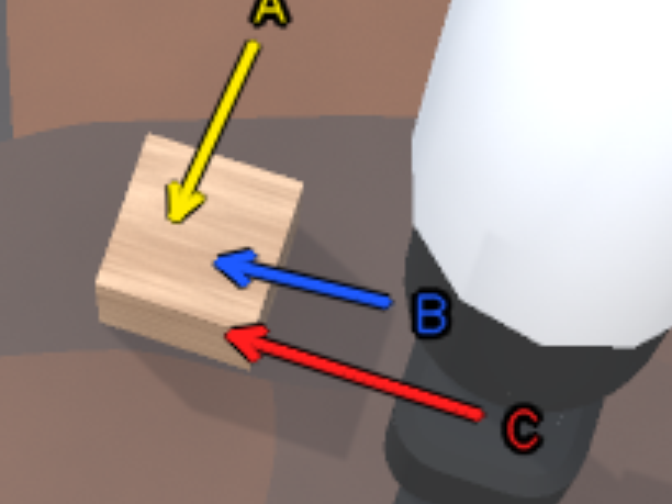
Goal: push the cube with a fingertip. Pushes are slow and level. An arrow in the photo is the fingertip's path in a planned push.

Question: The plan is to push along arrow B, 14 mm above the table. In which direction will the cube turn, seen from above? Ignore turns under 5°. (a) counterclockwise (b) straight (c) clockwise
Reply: b
